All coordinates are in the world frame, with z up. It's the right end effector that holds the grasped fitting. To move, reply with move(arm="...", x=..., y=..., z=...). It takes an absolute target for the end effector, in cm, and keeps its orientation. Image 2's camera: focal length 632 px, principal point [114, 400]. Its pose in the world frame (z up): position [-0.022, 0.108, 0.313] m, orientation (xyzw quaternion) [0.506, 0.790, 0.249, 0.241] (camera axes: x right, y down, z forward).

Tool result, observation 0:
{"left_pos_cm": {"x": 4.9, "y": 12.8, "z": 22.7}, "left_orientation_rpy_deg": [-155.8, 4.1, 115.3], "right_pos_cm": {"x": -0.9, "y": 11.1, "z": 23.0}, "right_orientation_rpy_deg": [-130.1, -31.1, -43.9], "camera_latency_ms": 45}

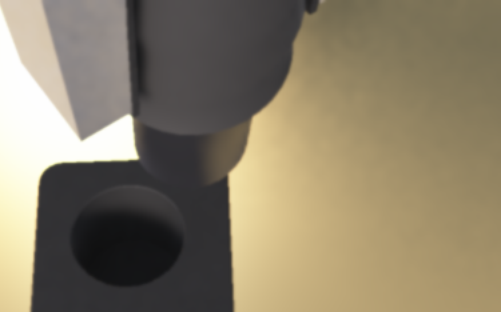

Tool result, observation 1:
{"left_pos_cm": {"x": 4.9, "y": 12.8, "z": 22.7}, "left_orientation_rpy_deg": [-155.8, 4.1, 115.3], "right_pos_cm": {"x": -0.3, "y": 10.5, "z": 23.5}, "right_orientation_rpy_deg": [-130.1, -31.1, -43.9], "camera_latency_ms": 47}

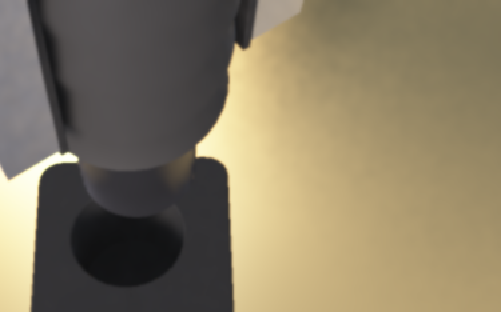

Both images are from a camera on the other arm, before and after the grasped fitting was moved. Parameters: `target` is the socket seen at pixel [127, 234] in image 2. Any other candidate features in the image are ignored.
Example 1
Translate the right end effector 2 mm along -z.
move(arm="right", x=-0.3, y=10.5, z=23.3)

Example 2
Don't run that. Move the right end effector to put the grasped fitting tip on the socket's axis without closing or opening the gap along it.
move(arm="right", x=-0.1, y=10.3, z=23.7)
